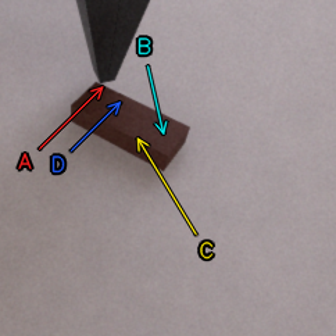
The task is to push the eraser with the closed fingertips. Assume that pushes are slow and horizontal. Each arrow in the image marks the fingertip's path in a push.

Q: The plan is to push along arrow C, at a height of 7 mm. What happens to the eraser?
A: It slides, and turns counterclockwise by about 20° (seen from above).
